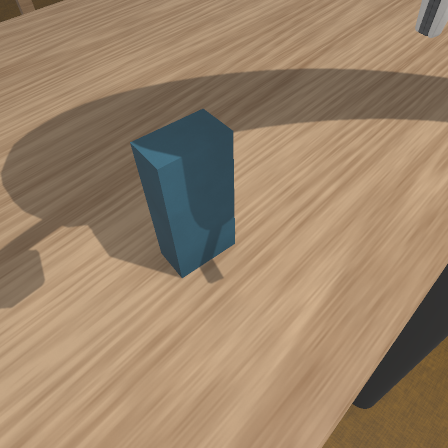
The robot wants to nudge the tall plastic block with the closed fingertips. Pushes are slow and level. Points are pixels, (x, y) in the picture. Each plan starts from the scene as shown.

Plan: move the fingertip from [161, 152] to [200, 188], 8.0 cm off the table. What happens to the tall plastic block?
It starts to tip over.

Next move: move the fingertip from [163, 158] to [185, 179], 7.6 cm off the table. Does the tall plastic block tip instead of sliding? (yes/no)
yes
